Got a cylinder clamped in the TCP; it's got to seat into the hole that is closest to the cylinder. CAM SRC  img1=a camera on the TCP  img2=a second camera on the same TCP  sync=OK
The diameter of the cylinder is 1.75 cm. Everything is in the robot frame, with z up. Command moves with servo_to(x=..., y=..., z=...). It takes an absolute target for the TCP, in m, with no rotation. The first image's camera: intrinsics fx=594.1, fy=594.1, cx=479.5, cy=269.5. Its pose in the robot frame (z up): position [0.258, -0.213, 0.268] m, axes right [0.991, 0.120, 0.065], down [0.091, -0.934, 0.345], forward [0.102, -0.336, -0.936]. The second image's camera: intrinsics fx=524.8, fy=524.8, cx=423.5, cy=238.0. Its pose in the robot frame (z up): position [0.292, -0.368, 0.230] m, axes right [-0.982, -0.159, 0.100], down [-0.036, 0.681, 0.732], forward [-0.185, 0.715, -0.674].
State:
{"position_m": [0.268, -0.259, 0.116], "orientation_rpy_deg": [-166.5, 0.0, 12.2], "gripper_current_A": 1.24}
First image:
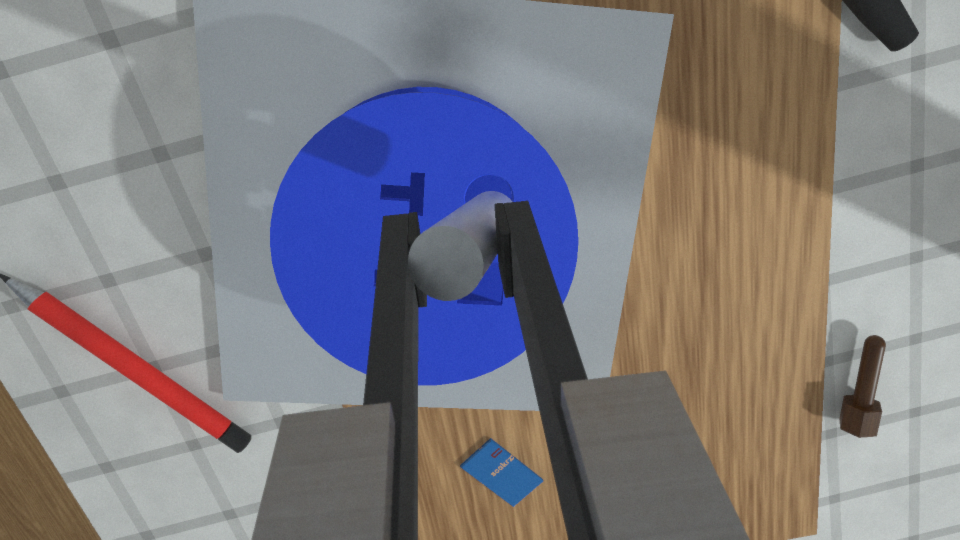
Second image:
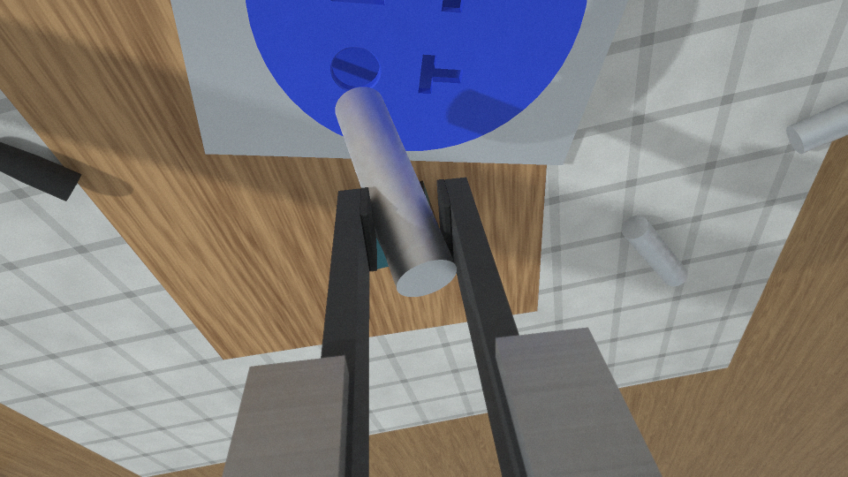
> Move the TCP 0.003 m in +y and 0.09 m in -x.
servo_to(x=0.178, y=-0.256, z=0.116)
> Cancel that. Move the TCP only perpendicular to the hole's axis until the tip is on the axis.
servo_to(x=0.269, y=-0.259, z=0.116)
